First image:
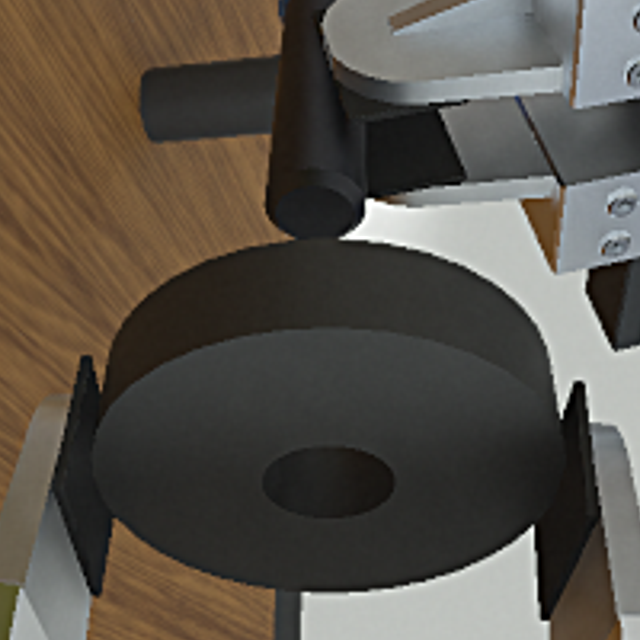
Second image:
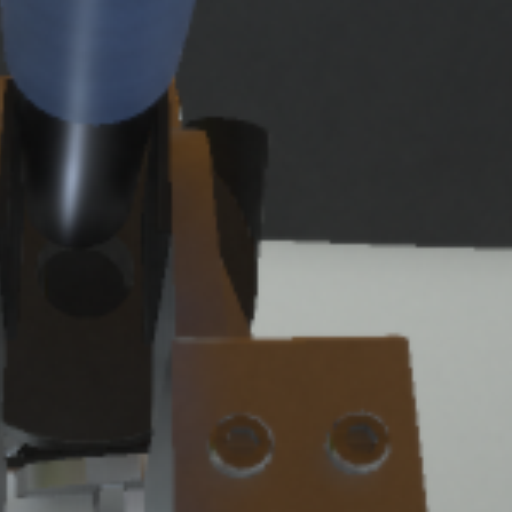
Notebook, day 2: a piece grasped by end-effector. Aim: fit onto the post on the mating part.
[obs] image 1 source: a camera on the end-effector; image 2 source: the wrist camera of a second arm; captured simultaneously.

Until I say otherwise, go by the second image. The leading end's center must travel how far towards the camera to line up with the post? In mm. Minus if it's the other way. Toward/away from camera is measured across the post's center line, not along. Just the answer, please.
-2.0
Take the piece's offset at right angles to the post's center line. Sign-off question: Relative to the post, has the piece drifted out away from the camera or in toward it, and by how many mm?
In toward the camera, 2.0 mm
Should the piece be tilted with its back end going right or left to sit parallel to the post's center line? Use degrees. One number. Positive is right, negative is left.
2
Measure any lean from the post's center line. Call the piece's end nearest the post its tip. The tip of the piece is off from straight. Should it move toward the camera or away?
toward
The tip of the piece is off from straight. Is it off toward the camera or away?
away
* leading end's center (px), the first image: x=328, y=396
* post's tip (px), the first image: x=315, y=214
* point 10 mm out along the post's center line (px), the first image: x=311, y=280
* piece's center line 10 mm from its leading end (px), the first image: x=328, y=479
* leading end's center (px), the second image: x=85, y=271
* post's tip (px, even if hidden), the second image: x=77, y=199
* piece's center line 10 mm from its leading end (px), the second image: x=80, y=290
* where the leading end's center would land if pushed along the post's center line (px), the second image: x=93, y=218
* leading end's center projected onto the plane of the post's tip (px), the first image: x=334, y=225
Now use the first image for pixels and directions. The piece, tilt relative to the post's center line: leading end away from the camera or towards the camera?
away
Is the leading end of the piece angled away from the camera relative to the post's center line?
yes
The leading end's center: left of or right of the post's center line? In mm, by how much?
right, 2.3 mm
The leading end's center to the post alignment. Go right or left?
left
